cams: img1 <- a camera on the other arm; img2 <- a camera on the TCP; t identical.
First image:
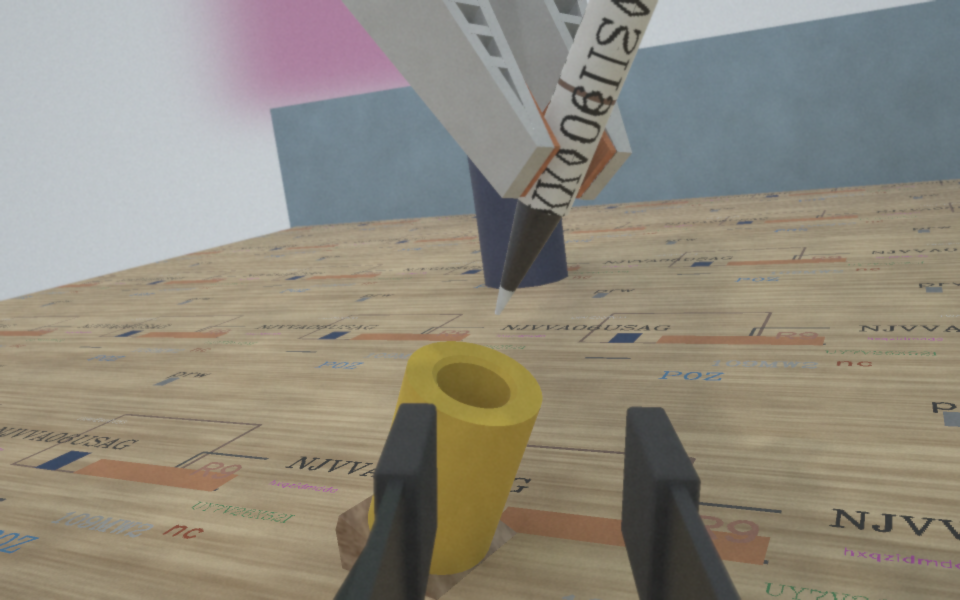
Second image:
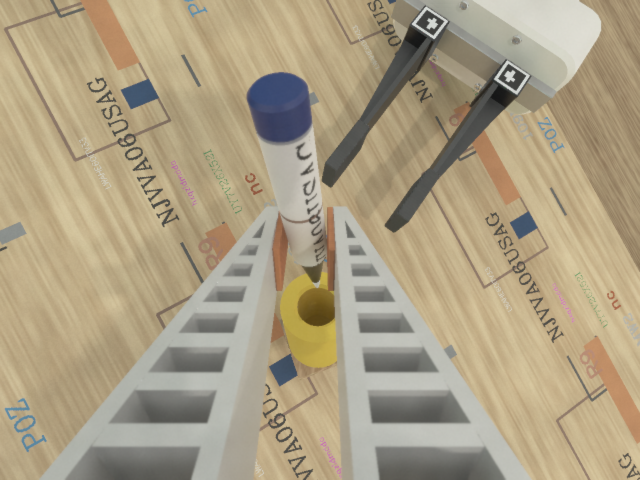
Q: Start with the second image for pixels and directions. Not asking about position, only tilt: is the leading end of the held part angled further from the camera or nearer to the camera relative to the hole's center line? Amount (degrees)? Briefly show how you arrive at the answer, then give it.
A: If it were straight, the held part would be seen about 24° from end-on
It's seen about 26° from end-on
Its back end leans 26 - 24 = 2° further from the camera, so its leading end points nearer to the camera
=> Nearer, 2°
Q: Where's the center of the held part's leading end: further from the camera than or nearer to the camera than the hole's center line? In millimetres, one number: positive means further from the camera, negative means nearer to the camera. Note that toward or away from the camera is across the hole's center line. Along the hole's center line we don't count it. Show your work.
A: The second image: leading end at [317, 286], hole at [317, 305]
The first image: leading end at [497, 313], hole at [475, 380]
Let g be the gap along the axis, d the offset away from the second image's camera, and s the offset to the right in the second image
s ≈ 0.0 mm
In the second image it looks 8.3 mm out along the axis: 0.36 g + 0.93 d = 8.3
In the first image it looks 17.9 mm out along the axis: 0.84 g - 0.41 d - 0.36 s = 17.9
Solving: g = 21.6 mm, d = 0.6 mm
=> 0.6
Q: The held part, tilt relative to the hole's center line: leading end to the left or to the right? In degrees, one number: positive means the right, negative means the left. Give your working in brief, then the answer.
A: Leading end at [317, 286]
50 mm back along its center line: [304, 222]
If it were straight, that would be at [316, 224]
The difference has a component of 12.1 px to the left
At about 2.99 px/mm, that's 12.1 / 2.99 = 4.0 mm
Its back end leans asin(4.0 / 50) = 5° that way, so its leading end points to the right
=> 5
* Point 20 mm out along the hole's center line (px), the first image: [494, 318]
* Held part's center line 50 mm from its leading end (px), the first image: [570, 131]
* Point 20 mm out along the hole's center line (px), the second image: [317, 289]
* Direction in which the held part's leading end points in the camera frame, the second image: [0.08, 0.54, 0.84]
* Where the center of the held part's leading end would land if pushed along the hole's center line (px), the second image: [317, 304]
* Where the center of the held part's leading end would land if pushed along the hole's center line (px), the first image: [476, 381]
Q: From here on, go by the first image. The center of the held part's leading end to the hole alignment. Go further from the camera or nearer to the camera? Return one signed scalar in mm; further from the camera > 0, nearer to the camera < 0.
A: 0.4
